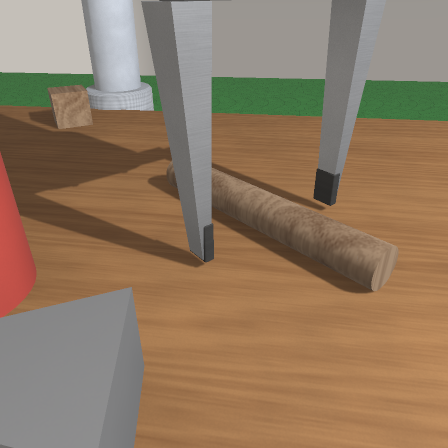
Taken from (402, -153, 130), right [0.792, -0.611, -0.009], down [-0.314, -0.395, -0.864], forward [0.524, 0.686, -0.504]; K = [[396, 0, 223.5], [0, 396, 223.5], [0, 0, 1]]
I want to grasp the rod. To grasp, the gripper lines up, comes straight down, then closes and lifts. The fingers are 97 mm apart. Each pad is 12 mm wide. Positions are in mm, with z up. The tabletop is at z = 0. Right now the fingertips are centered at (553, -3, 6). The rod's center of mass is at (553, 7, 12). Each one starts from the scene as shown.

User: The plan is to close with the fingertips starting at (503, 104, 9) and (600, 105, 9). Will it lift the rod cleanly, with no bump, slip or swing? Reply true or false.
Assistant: false

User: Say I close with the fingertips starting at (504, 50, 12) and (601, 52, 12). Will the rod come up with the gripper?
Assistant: Yes.

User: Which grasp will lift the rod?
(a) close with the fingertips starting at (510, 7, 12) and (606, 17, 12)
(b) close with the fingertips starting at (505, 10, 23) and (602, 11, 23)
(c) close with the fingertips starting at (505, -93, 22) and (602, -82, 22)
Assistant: (a)

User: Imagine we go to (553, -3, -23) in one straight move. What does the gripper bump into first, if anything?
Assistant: The table

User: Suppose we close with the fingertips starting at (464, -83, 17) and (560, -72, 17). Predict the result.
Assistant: A finger hits the rod on the way in.

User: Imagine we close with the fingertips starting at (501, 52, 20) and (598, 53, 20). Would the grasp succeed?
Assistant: No.
